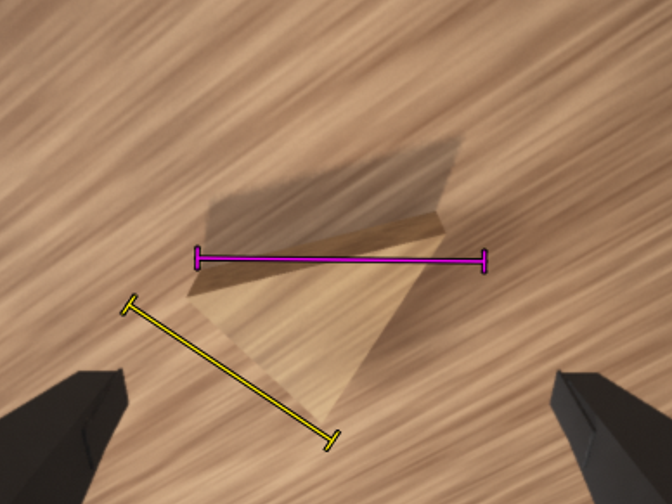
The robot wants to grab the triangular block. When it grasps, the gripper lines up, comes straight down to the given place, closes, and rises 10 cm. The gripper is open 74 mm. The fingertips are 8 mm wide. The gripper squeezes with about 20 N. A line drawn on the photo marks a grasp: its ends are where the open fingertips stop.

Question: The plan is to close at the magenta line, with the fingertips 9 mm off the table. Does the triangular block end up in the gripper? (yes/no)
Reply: yes
